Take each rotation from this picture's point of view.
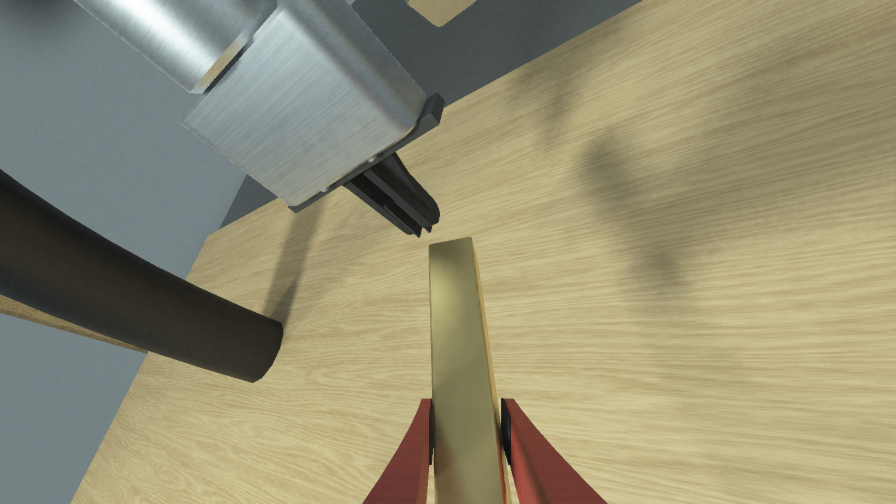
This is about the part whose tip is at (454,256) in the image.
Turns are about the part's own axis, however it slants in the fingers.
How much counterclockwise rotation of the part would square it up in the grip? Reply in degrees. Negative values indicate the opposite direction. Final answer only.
-12
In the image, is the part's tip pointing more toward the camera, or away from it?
Away
